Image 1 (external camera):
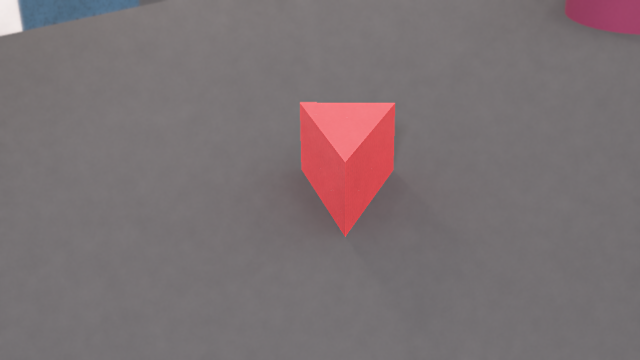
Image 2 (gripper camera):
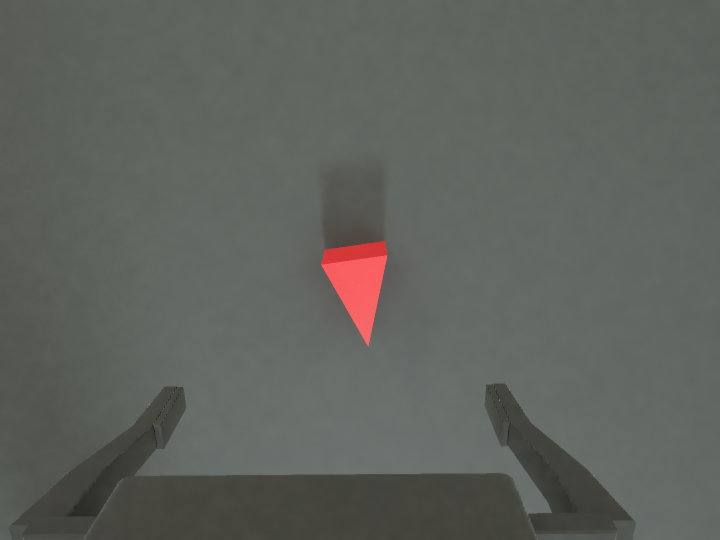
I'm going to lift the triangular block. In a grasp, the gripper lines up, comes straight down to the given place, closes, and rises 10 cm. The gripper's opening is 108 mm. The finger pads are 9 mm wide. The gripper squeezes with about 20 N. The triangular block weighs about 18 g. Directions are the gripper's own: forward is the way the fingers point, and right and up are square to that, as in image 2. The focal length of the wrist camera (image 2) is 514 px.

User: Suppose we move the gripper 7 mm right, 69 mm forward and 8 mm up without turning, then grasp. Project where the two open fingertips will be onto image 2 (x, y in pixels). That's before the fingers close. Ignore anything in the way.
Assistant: [244, 302] and [468, 300]

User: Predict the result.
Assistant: A finger catches its edge, and pushes it aside.

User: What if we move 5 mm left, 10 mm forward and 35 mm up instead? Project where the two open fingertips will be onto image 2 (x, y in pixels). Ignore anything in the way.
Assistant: [168, 297] and [470, 294]

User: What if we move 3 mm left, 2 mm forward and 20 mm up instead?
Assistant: [171, 345] and [479, 343]

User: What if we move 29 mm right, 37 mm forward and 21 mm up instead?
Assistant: [278, 302] and [538, 300]

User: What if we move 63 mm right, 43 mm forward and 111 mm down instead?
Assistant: [362, 537] and [574, 535]

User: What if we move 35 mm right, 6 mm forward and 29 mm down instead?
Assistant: [289, 452] and [566, 450]

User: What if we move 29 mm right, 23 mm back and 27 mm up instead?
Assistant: [245, 361] and [605, 358]

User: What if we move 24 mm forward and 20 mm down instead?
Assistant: [209, 405] and [468, 403]

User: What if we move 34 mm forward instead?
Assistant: [211, 352] and [466, 350]
